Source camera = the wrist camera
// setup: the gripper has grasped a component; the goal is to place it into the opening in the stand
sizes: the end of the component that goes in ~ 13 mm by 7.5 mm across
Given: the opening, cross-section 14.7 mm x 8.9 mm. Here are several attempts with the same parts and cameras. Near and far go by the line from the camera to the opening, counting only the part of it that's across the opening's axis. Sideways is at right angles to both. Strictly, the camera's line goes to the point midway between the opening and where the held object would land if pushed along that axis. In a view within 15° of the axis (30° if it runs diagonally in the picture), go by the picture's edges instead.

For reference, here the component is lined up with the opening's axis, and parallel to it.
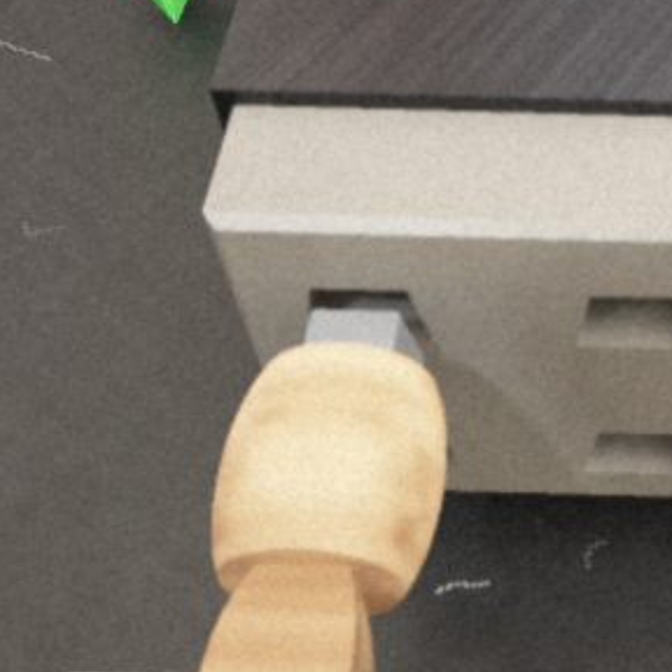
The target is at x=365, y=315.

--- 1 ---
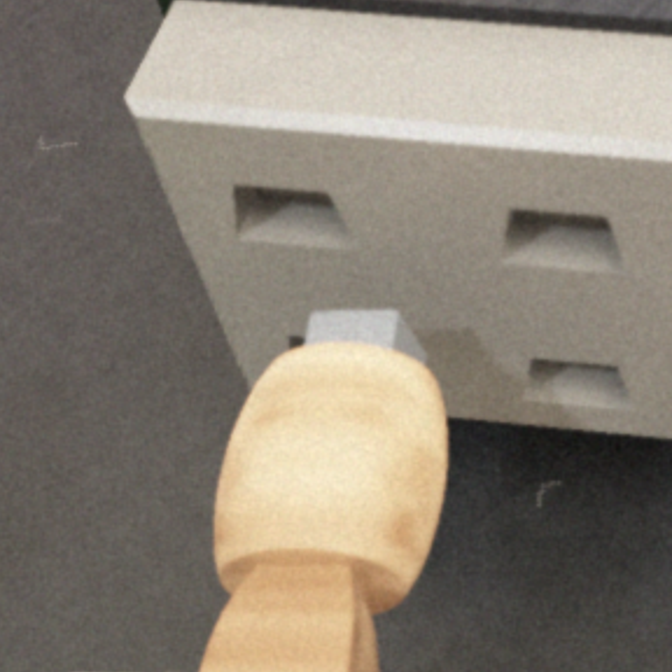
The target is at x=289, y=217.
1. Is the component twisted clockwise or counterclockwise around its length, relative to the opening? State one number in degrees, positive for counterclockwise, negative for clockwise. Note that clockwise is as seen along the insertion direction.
2.3
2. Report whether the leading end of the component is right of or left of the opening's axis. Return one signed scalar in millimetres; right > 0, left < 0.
12
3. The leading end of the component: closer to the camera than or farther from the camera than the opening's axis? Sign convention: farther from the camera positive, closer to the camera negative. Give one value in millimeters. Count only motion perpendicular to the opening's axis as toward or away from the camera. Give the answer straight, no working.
2
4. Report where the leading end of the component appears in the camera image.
x=363, y=331
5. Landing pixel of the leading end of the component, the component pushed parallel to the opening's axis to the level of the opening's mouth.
x=385, y=266
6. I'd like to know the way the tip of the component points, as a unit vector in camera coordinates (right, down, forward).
[0.02, -0.82, 0.57]
